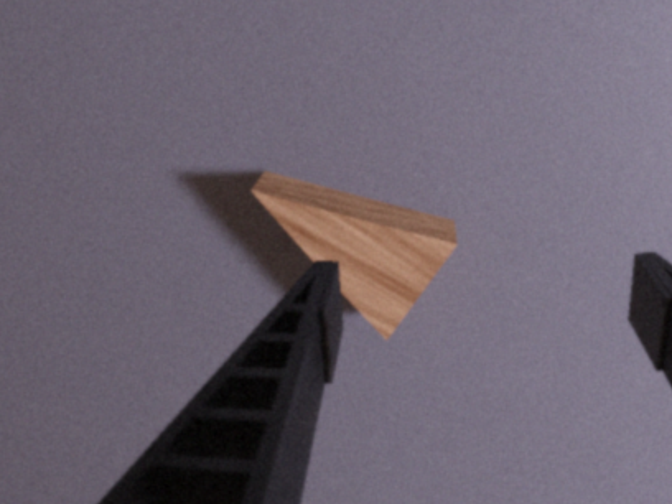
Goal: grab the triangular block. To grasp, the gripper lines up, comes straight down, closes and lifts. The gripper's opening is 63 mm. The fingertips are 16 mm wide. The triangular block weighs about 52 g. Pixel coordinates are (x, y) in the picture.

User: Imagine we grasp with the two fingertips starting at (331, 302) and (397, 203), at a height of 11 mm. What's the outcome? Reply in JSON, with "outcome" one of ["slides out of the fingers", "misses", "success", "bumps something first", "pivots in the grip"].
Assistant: {"outcome": "success"}
